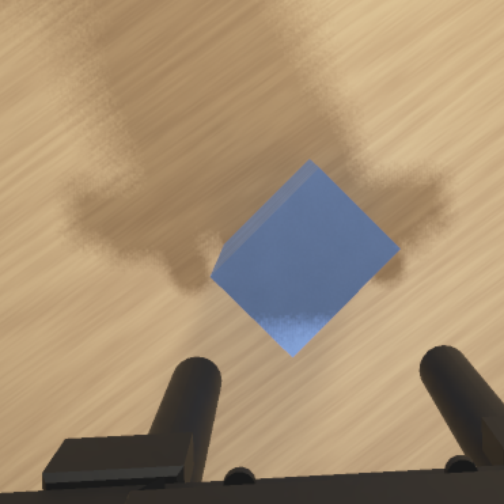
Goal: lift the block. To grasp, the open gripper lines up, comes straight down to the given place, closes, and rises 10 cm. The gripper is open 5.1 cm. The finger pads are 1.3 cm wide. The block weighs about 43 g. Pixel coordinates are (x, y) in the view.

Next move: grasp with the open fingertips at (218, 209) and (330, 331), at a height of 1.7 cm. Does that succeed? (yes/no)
yes
